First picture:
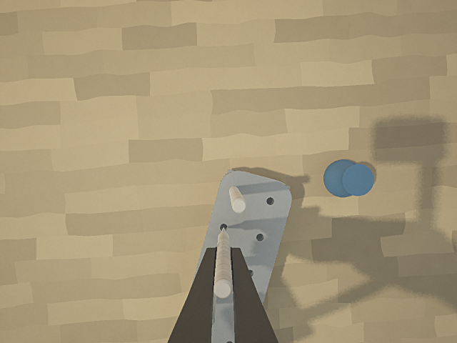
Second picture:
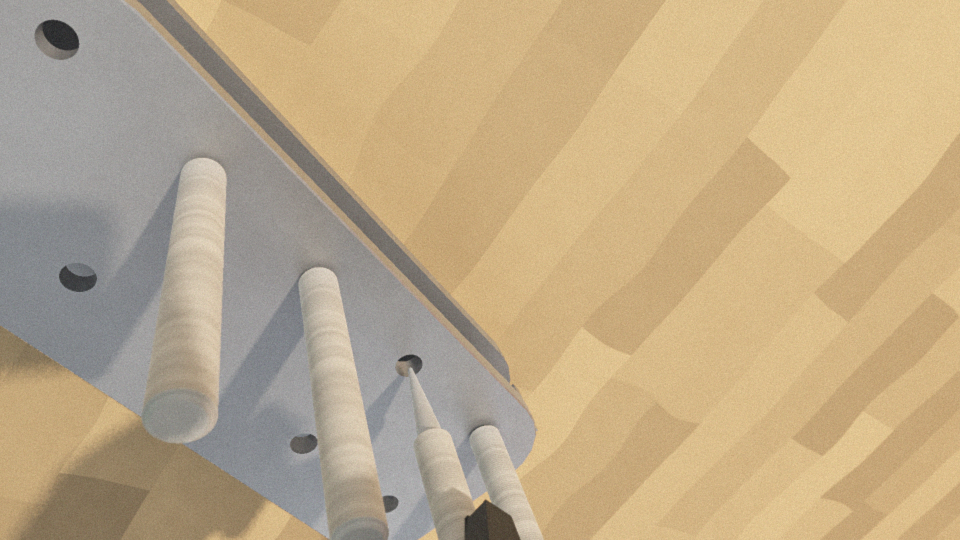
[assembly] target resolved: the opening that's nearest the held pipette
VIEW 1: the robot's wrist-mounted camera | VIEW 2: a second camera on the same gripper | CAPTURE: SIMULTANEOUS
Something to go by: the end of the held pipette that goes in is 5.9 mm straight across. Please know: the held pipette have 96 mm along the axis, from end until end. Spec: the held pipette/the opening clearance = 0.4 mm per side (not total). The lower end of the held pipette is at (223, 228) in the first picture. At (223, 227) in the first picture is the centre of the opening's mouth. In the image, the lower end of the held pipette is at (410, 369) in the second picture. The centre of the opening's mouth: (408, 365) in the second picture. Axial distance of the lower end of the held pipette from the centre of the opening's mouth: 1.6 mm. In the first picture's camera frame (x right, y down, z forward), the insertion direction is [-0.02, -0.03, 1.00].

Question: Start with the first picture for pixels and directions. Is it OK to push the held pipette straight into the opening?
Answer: Yes. It's lined up and straight, so slide it straight in.
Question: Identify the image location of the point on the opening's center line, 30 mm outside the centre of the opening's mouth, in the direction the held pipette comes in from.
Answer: (223, 239)
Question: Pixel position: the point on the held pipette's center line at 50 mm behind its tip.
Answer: (223, 250)
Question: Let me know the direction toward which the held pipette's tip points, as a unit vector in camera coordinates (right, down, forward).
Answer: [-0.02, -0.02, 1.00]
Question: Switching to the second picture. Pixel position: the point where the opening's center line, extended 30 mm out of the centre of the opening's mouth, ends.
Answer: (435, 452)
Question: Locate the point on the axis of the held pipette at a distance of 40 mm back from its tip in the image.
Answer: (448, 494)
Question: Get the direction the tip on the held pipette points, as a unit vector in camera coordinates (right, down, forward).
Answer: [-0.26, -0.50, 0.82]
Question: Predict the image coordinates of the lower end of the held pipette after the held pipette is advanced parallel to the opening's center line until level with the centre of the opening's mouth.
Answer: (408, 365)
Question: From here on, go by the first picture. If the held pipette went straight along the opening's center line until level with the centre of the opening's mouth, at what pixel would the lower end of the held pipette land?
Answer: (223, 227)
